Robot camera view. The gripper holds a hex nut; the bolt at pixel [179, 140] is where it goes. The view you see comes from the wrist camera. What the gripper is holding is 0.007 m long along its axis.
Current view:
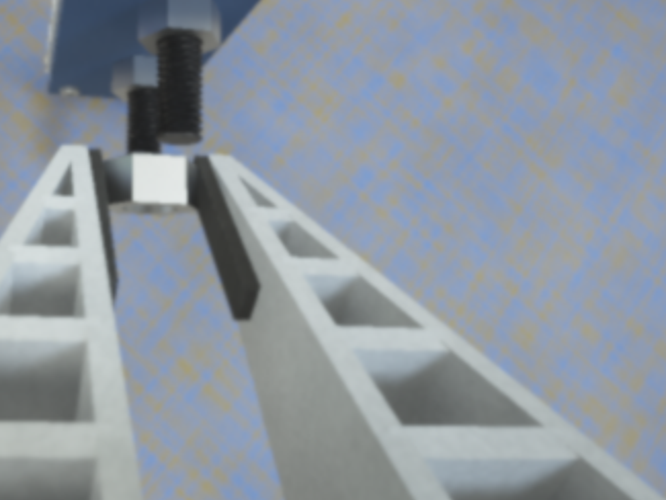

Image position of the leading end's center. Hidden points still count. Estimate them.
(150, 163)

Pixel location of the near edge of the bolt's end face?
(179, 135)

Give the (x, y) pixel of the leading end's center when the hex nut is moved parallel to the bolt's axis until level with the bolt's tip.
(150, 124)

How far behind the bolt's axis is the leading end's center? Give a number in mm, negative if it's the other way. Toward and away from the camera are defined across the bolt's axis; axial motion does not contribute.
-10.2

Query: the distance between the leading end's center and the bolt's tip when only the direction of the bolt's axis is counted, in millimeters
5.9 mm

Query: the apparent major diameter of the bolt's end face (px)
46 px

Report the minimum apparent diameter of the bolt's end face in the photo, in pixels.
10 px

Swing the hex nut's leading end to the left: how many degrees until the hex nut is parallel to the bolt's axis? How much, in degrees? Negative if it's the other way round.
-1

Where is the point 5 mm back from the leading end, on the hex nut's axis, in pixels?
(149, 196)

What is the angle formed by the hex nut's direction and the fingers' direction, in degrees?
45 degrees

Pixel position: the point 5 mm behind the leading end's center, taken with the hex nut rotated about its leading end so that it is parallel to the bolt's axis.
(149, 196)

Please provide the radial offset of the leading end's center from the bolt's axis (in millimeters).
11.2 mm
